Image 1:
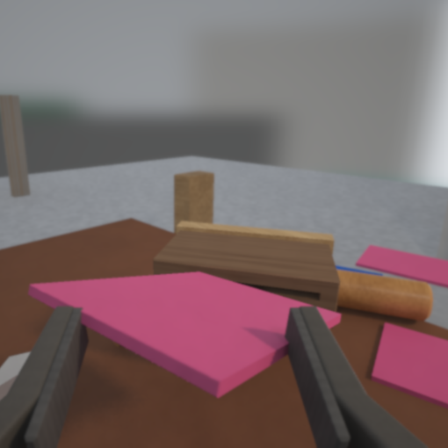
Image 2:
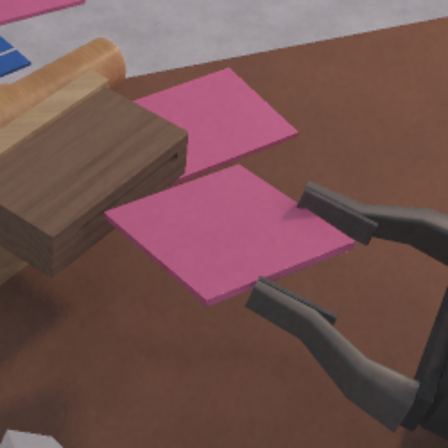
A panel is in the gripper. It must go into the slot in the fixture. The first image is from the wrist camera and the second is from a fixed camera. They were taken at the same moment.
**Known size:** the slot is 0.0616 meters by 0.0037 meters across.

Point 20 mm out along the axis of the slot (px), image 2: (168, 215)
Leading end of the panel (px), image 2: (172, 190)
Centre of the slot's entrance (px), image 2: (129, 192)
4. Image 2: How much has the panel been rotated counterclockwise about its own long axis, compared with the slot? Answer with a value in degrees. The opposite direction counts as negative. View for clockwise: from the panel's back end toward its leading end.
-2
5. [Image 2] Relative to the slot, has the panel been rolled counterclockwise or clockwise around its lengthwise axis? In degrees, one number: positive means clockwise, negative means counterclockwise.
2
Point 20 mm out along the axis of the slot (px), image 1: (242, 310)
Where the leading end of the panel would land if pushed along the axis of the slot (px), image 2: (140, 172)
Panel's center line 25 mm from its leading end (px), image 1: (229, 300)
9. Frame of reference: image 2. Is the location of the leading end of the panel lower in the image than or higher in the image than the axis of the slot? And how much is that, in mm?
Higher, 9 mm
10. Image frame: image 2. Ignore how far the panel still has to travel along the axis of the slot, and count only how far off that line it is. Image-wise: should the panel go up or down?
Down
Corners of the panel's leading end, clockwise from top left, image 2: (103, 211), (238, 163), (239, 170), (104, 218)
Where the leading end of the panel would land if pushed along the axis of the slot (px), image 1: (263, 276)
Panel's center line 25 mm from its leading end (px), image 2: (203, 213)
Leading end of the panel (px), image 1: (260, 293)
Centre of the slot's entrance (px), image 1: (247, 287)
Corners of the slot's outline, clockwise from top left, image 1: (182, 275), (320, 293), (319, 300), (182, 282)
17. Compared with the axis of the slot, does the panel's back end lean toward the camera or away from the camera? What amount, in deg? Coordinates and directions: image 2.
Toward, 28 degrees
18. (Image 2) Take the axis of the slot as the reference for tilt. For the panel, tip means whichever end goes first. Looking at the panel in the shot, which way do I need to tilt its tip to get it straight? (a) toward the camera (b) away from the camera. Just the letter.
a
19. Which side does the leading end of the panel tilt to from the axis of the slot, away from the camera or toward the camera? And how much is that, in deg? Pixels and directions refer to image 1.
Away, 16 degrees
